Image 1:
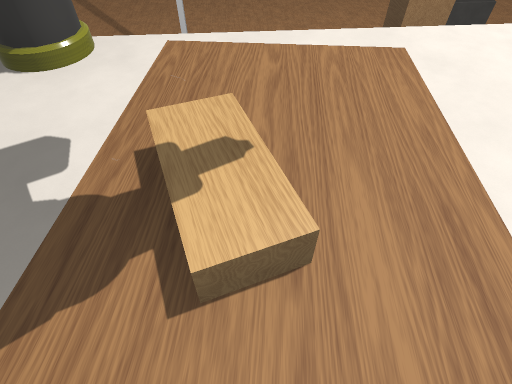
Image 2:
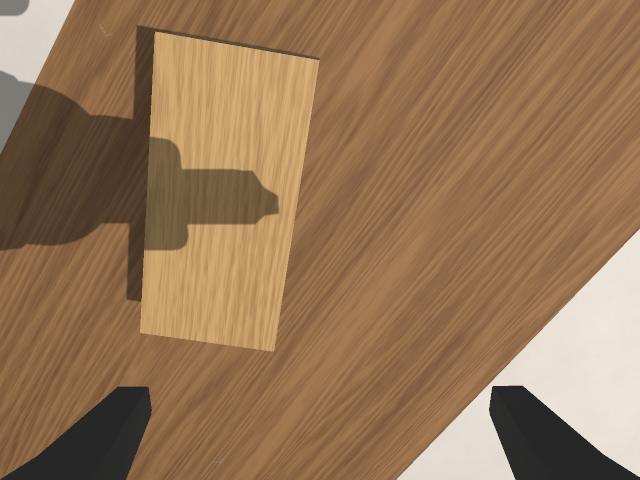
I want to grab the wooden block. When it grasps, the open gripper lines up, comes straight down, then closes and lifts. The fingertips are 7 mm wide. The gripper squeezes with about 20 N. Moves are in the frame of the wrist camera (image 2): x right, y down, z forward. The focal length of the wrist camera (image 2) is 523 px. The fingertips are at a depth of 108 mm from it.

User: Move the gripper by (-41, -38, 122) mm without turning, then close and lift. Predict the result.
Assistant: It's held firmly, and lifts cleanly.

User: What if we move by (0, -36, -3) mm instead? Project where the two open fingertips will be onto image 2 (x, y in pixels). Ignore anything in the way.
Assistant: (146, 221) and (494, 220)

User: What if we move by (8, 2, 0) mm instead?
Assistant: (187, 410) and (528, 409)

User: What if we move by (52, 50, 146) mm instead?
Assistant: (354, 410) and (498, 409)
